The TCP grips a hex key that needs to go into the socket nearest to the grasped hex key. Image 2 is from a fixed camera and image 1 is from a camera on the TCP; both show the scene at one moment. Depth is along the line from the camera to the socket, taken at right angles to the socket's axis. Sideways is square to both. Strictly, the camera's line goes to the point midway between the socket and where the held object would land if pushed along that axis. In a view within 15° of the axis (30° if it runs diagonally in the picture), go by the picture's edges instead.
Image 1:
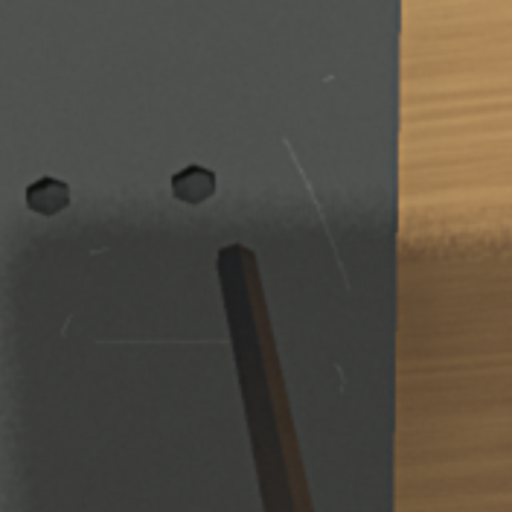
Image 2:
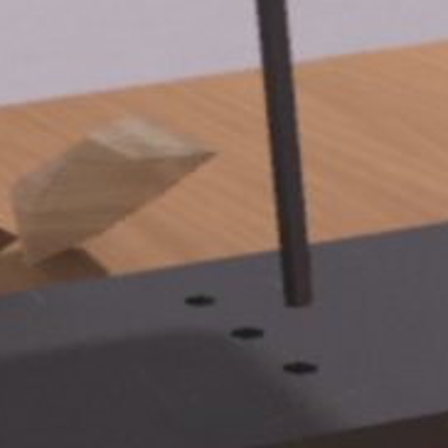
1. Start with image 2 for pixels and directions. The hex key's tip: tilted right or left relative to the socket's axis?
right

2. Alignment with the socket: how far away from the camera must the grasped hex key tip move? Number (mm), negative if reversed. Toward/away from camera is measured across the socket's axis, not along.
+2.0

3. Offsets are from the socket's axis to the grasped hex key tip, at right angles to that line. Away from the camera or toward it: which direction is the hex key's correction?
Away from the camera.

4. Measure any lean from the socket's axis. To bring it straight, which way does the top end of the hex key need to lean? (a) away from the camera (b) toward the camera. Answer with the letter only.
b

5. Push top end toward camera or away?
toward

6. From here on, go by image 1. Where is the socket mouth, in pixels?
(193, 184)

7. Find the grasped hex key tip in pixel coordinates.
(235, 256)

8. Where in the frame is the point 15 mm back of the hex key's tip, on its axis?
(268, 414)

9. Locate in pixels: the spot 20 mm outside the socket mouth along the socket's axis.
(250, 356)

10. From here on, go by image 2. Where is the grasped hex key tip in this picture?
(299, 304)

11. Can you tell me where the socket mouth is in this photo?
(300, 368)

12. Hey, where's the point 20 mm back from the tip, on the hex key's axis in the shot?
(281, 118)

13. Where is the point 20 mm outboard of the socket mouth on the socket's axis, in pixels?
(304, 188)

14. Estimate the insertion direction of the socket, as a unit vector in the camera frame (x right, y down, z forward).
[0.07, 0.91, 0.40]

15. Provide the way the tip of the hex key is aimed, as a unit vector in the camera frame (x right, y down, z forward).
[0.17, 0.92, 0.35]

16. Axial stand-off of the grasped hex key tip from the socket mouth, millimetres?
8.0 mm

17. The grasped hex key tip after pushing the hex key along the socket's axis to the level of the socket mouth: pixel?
(297, 374)

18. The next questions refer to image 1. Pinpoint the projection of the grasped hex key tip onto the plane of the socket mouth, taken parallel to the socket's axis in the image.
(213, 194)

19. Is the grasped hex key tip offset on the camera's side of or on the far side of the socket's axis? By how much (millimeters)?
1.5 mm to the far side

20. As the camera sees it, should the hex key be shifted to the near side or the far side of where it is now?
the near side

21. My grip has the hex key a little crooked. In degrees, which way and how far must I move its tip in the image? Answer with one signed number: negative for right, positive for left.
5°
